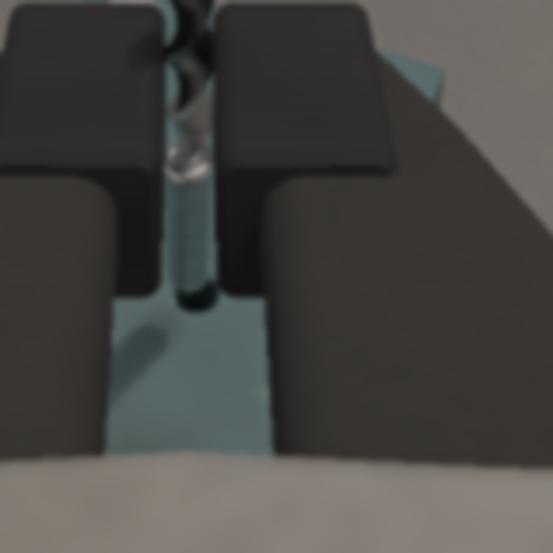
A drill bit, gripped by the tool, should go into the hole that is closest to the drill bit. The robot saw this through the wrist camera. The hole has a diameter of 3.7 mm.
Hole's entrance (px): (196, 293)
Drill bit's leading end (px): (188, 273)
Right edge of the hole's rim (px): (218, 291)
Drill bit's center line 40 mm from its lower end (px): (187, 38)
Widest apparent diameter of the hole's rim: 45 px
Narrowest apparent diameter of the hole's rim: 38 px
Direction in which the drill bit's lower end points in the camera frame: [0.00, 0.48, 0.88]
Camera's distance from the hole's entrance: 15.4 cm
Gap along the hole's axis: 6.4 mm
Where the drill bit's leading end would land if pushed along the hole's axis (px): (191, 313)

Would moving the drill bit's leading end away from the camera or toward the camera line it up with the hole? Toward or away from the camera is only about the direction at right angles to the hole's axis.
Away

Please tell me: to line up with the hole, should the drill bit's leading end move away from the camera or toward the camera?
Away

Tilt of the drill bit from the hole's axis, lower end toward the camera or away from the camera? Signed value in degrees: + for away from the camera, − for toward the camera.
10

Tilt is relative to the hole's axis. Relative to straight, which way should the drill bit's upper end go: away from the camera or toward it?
Its upper end should go away from the camera.

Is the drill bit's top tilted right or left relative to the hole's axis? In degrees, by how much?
Right, 2°

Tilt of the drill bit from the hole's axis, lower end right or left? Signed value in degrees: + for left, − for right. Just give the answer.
2
